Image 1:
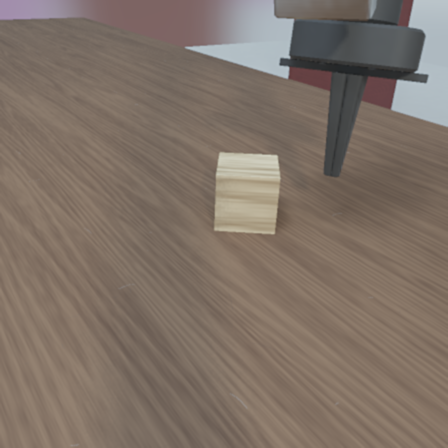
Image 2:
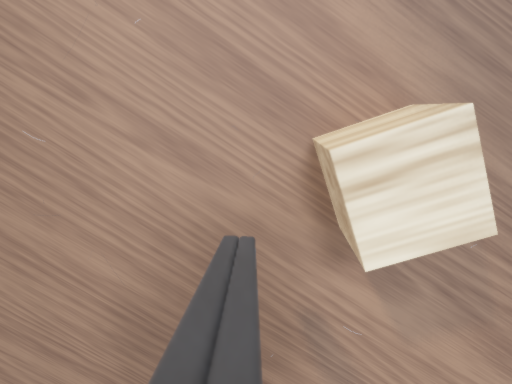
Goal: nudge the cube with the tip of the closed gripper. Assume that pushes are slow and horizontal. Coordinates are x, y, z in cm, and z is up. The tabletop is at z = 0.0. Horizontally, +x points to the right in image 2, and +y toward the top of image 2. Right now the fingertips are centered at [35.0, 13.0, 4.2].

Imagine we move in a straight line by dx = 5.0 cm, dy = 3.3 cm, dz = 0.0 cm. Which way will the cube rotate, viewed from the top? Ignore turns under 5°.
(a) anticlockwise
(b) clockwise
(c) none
b
